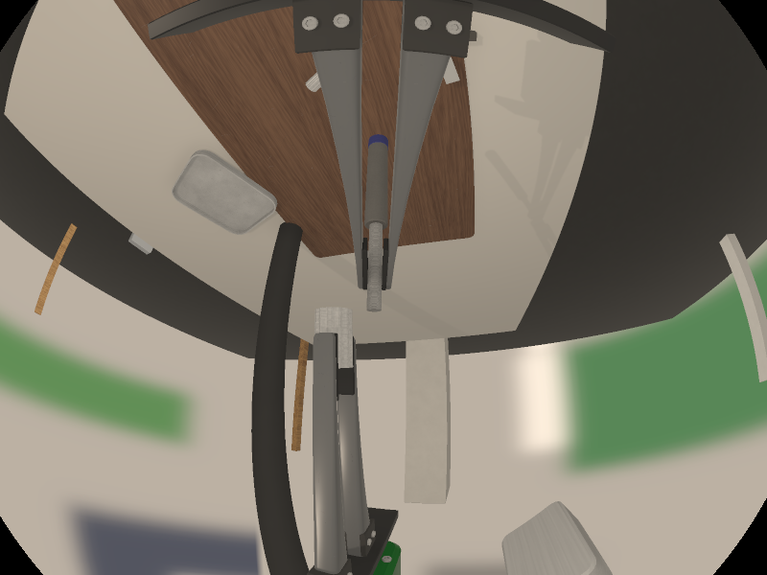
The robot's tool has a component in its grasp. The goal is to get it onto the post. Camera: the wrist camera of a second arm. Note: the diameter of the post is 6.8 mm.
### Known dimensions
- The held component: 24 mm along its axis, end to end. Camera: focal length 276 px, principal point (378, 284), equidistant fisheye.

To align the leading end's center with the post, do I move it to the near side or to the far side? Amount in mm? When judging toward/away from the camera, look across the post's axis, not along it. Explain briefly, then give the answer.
Leading end at (333, 310), post at (374, 310)
Gap along the axis ≈ 2.8 mm
Pushed straight on, it lands at (334, 303)
Its miss has a component of 5.0 px to the near side
Scale that way ≈ 0.49 px/mm
Offset = 5.0 / 0.49 = 10.2 mm
Answer: far side, 10.2 mm

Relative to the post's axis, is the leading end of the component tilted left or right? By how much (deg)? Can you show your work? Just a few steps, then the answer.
Leading end at (333, 310)
10 mm back along its center line: (333, 333)
If it were straight, that would be at (332, 333)
The difference has a component of 1.1 px right
At about 2.41 px/mm, that's 1.1 / 2.41 = 0.5 mm
Its back end leans asin(0.5 / 10) = 3° that way, so its leading end points left
Answer: left, 3°

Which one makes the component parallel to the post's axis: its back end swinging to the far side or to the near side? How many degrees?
near side, 2°

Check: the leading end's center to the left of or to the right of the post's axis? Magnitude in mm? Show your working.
Leading end at (333, 310), post at (374, 310)
Gap along the axis ≈ 2.8 mm
Pushed straight on, it lands at (334, 303)
Its miss has a component of 40.1 px left
Scale that way ≈ 2.27 px/mm
Offset = 40.1 / 2.27 = 17.7 mm
Answer: left, 17.7 mm

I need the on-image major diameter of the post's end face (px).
15 px

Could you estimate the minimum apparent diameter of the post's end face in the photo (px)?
3 px

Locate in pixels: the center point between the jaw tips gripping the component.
(336, 334)

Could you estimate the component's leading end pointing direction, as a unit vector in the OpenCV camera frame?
[-0.02, -0.97, 0.25]

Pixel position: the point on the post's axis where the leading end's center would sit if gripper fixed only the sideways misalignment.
(373, 316)
